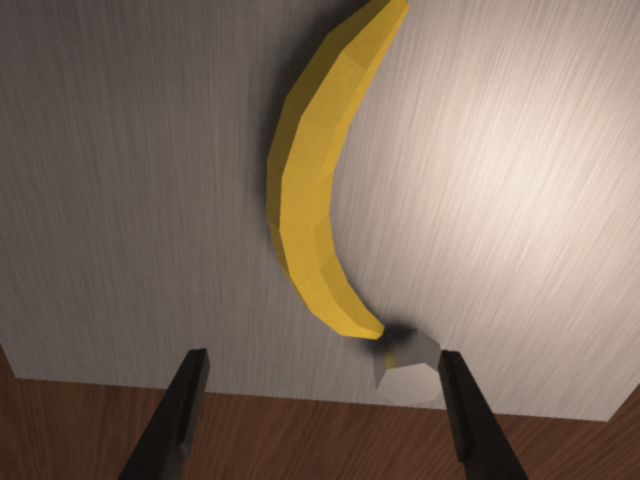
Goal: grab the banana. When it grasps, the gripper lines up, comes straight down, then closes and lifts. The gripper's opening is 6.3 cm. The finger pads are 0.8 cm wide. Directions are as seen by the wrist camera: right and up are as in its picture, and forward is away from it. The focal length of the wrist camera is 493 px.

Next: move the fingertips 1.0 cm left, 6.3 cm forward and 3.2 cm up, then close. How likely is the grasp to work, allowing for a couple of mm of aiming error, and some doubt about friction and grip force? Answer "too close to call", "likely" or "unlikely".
unlikely

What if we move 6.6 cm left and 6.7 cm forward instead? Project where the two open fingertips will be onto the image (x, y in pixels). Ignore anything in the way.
(85, 317) and (238, 318)

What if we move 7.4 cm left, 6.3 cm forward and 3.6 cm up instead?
(61, 230) and (217, 231)

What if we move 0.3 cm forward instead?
(211, 354) and (436, 355)

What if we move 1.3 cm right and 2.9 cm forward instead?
(267, 336) and (456, 337)
